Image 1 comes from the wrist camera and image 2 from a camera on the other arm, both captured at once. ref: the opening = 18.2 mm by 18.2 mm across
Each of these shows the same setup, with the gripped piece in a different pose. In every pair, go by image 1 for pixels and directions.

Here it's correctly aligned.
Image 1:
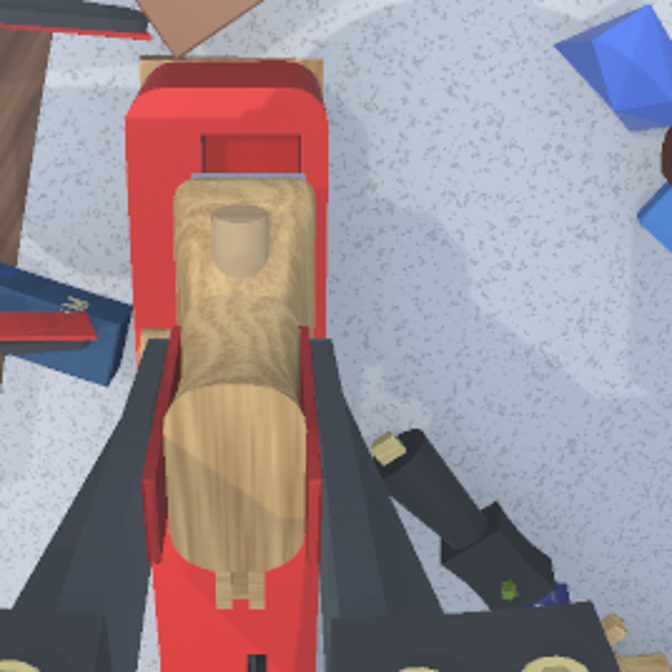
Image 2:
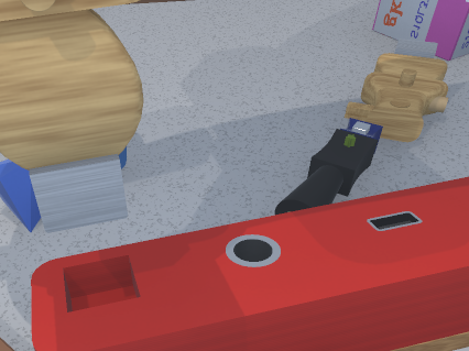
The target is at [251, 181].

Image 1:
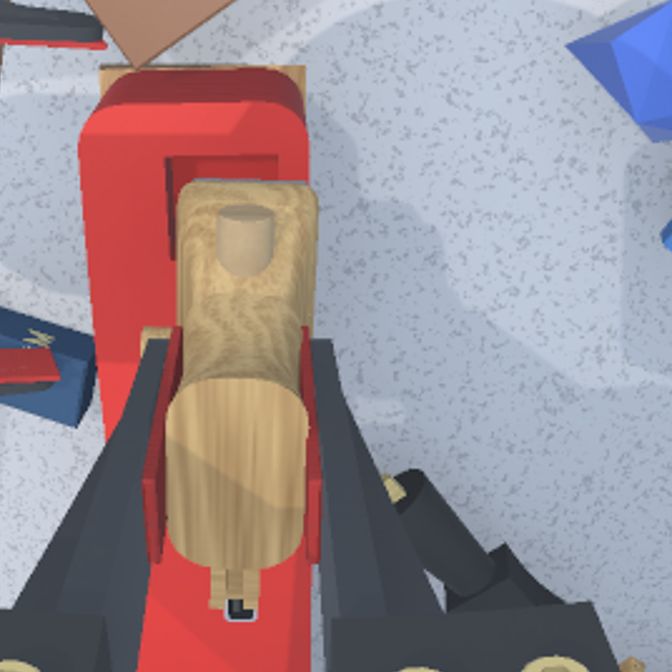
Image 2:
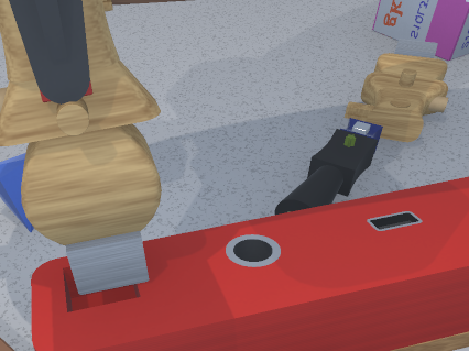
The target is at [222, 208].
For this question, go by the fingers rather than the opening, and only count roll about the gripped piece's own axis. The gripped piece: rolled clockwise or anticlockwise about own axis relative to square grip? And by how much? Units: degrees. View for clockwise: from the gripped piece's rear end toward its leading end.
2° clockwise
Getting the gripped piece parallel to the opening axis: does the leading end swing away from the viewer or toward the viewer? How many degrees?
2° toward
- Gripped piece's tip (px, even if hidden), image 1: [249, 230]

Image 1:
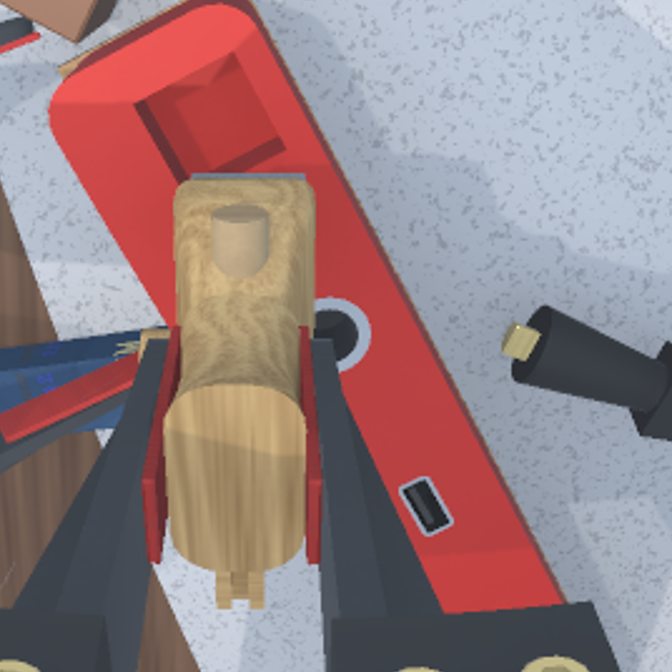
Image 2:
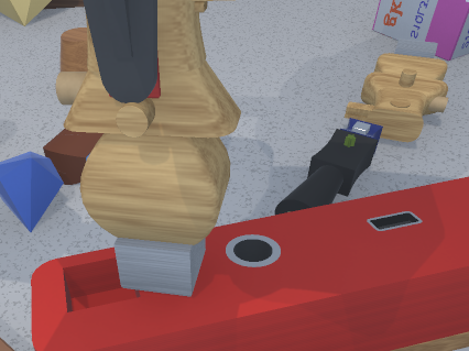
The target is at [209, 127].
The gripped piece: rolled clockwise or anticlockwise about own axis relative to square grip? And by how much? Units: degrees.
0°
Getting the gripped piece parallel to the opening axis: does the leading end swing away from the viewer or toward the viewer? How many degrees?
1° away
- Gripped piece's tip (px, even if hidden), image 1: [249, 224]
